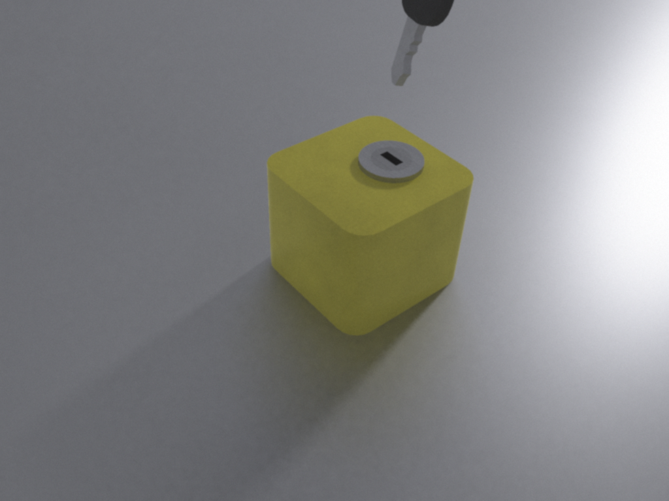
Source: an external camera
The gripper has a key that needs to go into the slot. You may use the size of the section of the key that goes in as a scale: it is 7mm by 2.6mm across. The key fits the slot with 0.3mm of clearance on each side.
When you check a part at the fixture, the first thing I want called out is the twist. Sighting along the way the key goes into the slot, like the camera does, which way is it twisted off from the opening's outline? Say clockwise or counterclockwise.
clockwise
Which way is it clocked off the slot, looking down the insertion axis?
Clockwise
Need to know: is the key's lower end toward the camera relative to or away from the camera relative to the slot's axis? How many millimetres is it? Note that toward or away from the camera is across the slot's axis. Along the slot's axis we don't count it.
0.5 mm away
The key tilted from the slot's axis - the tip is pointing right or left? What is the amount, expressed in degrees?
11.8° left
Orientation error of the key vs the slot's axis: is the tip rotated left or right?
Left
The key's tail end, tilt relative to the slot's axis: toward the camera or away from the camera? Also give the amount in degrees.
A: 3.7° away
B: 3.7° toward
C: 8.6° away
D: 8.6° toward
C
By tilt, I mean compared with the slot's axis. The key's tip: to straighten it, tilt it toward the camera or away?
Away, by 8.6°.
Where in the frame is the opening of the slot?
[391, 158]
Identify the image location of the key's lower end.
[397, 84]
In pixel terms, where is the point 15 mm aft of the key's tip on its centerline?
[413, 33]
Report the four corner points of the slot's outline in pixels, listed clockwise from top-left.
[379, 154], [387, 151], [403, 162], [395, 165]
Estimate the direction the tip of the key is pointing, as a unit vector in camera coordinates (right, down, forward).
[-0.25, 0.80, 0.55]
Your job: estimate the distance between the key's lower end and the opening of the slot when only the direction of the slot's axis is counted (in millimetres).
25.3
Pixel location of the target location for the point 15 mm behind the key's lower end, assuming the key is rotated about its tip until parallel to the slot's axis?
[402, 34]
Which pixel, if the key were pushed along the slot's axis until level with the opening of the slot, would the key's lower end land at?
[389, 157]
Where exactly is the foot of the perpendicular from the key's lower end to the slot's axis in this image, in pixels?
[398, 85]
